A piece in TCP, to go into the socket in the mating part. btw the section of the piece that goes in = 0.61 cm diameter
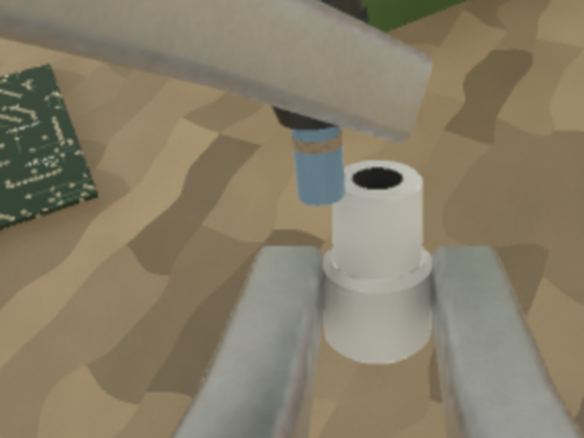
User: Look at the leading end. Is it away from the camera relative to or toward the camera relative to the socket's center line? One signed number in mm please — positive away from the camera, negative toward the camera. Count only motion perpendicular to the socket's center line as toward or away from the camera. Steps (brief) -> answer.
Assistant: Leading end at x=321, y=195, socket at x=377, y=178
Gap along the axis ≈ 0.9 mm
Pushed straight in, it lands at x=321, y=202
Its miss has a component of 23.0 px toward the camera
Scale that way ≈ 3.5 px/mm
Offset = 23.0 / 3.5 = 6.6 mm
So: -6.6
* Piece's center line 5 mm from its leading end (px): x=318, y=158
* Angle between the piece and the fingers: 61 degrees
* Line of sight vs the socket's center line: 64 degrees
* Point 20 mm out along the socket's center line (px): x=377, y=34
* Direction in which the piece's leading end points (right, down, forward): [0.06, 0.97, 0.24]
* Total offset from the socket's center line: 9.8 mm
